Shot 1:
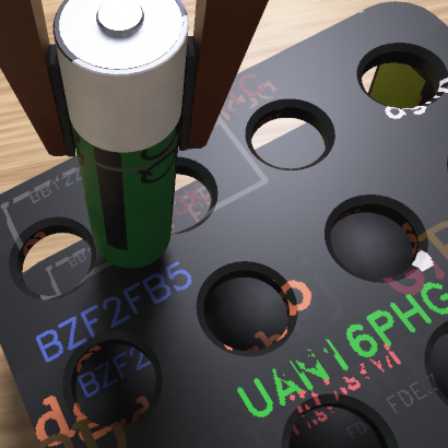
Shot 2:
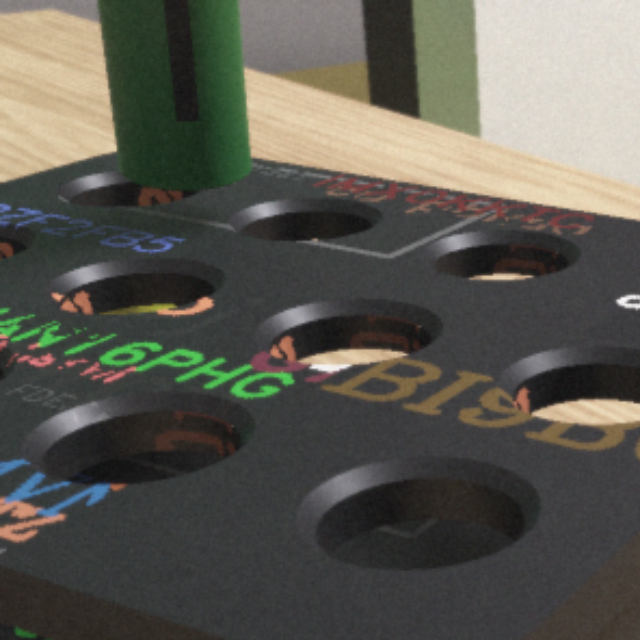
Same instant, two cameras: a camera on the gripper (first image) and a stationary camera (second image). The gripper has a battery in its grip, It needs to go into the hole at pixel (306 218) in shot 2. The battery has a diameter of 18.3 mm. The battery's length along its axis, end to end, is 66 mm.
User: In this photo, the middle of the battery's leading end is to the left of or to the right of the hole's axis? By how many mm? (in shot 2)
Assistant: Left, 15.9 mm

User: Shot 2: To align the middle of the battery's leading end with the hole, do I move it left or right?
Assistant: Right

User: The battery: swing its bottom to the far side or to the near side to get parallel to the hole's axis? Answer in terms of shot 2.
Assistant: Near side

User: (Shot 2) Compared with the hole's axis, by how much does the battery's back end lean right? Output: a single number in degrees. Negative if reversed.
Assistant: 2
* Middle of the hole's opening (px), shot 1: (173, 194)
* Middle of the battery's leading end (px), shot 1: (131, 232)
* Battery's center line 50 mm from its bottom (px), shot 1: (124, 93)
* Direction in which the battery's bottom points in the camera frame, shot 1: [0.04, 0.46, 0.89]
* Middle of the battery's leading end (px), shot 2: (186, 169)
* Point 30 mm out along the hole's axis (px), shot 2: (283, 5)
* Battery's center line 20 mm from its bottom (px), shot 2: (171, 29)
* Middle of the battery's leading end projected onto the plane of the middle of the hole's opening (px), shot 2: (193, 217)
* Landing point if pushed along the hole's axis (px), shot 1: (135, 244)

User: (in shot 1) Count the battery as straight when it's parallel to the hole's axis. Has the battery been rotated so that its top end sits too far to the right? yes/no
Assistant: yes

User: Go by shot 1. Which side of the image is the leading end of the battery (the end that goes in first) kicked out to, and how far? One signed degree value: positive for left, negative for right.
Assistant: 7°

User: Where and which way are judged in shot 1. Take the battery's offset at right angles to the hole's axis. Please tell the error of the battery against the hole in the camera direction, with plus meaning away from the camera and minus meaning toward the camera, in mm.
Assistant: -11.5 mm

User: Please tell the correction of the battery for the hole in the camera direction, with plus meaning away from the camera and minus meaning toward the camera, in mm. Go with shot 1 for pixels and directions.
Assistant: +11.5 mm
